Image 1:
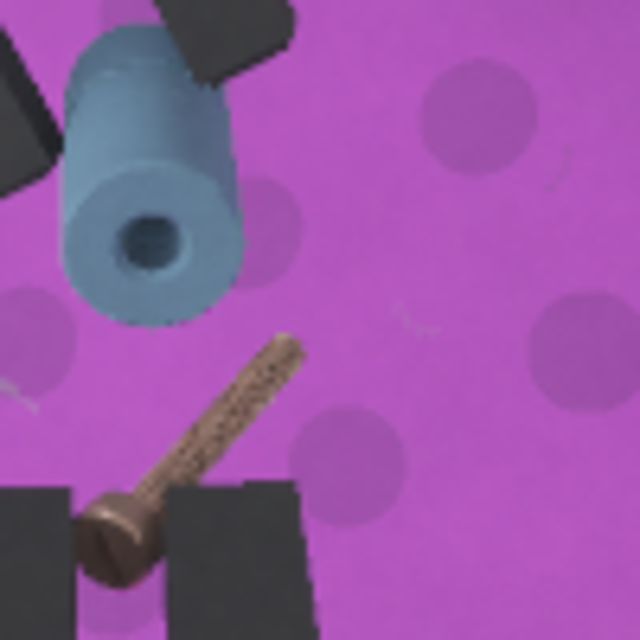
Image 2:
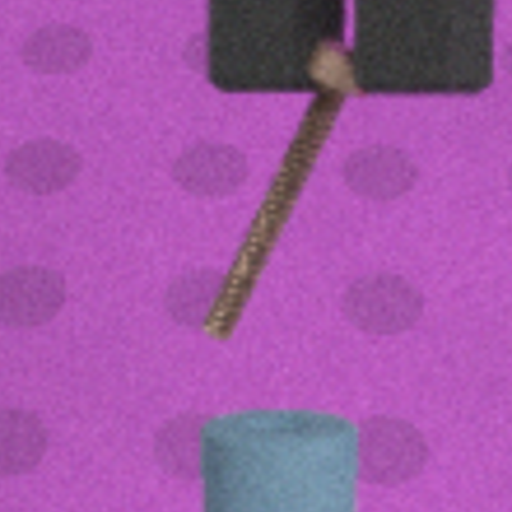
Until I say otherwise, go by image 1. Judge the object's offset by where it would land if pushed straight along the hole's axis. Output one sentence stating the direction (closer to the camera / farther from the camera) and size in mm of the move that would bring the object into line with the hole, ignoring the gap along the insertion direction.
Move it 5.9 mm closer to the camera.
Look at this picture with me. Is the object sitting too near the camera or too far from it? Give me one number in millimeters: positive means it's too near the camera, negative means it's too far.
-5.9 mm
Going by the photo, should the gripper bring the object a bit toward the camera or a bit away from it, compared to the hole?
A bit toward the camera, 5.9 mm.
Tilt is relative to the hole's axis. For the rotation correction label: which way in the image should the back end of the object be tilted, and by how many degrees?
Right, 28°
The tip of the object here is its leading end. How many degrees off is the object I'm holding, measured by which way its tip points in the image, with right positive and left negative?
28°
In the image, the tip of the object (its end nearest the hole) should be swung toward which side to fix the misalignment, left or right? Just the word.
left
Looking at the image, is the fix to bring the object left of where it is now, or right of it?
The fix is to bring it left.
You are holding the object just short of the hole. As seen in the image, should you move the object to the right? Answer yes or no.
No
